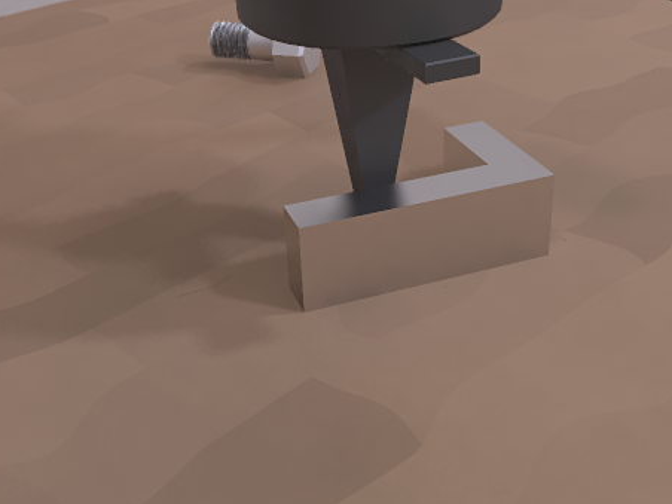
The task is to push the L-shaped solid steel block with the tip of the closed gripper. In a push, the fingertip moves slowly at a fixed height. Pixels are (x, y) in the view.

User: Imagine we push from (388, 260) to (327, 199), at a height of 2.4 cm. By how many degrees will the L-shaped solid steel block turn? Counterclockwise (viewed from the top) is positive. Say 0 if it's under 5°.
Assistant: -31
